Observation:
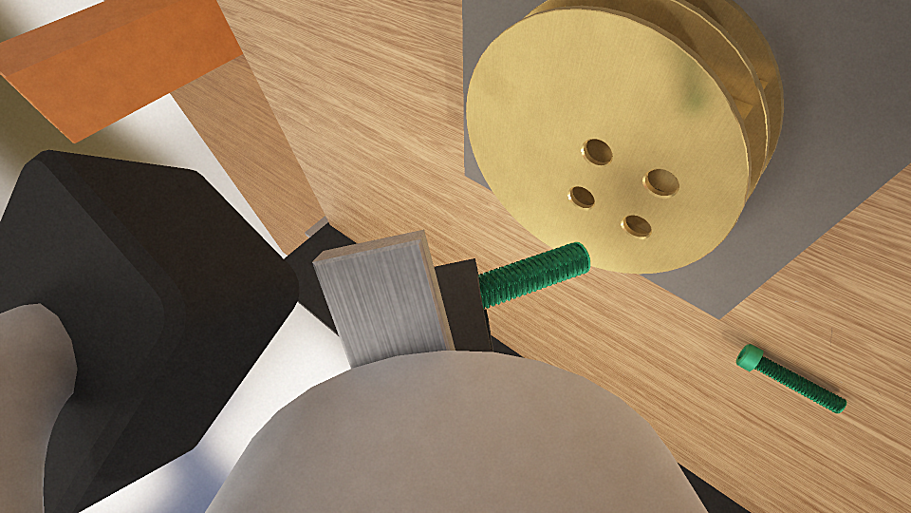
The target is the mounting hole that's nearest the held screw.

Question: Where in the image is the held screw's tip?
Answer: [581, 257]
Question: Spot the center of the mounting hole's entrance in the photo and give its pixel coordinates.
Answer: [660, 183]
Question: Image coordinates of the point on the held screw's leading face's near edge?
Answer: [586, 249]
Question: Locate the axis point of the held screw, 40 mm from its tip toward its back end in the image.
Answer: [503, 284]
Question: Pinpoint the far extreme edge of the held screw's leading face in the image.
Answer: [576, 264]
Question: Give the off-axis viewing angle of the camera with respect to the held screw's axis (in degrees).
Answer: 61°
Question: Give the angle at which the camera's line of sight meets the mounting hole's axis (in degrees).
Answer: 42°
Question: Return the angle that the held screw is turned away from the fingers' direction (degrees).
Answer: 72°
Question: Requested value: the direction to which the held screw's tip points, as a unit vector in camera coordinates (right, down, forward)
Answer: [0.92, -0.30, 0.24]
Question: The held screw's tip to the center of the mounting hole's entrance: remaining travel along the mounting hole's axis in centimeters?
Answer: 6.96 cm
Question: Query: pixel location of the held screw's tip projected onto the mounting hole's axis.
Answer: [597, 271]
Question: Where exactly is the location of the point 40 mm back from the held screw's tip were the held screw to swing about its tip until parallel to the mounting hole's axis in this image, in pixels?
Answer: [534, 319]
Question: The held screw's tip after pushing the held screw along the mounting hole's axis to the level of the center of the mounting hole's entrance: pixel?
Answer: [646, 171]
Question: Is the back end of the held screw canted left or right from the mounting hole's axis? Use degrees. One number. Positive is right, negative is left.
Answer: -29
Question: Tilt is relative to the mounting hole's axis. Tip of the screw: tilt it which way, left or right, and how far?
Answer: 29° to the left
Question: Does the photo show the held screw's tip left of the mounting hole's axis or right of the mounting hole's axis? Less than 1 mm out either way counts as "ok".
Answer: Left
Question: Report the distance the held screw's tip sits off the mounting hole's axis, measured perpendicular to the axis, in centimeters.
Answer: 1.01 cm
